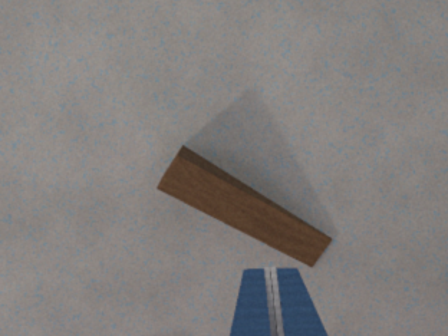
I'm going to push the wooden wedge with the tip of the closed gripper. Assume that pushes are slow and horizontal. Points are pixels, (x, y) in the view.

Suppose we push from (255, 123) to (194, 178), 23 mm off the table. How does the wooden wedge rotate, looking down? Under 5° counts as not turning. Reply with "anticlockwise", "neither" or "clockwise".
anticlockwise
